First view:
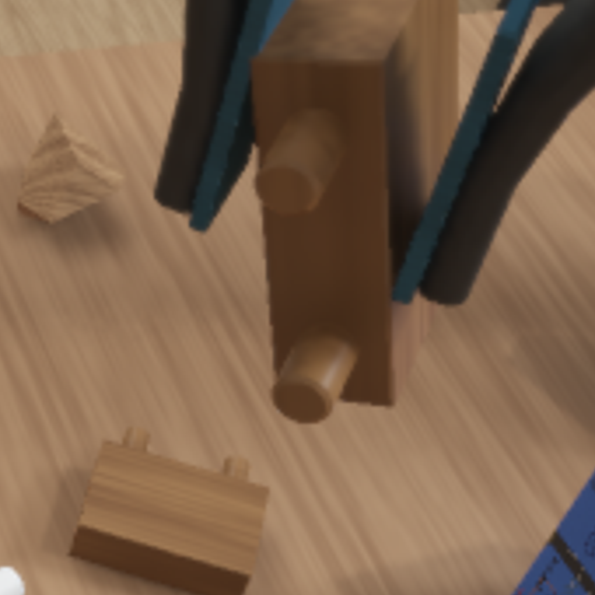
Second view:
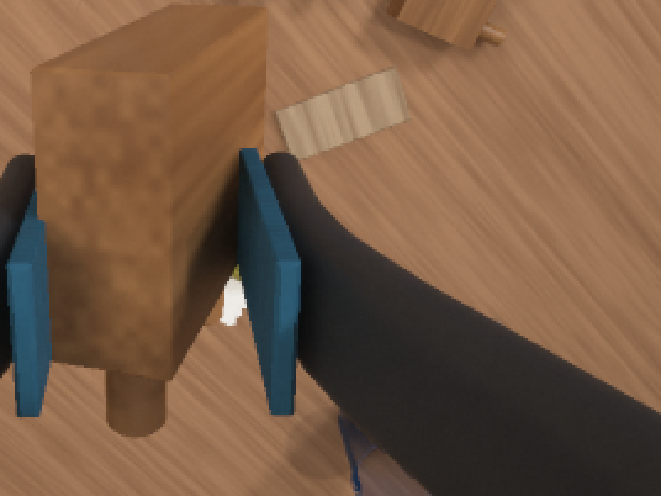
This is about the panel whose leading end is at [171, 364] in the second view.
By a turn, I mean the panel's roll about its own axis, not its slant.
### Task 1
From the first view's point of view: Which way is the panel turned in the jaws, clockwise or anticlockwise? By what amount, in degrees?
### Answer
18° anticlockwise

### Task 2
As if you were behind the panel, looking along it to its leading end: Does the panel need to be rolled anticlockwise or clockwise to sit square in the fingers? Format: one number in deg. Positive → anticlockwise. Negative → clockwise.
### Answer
18
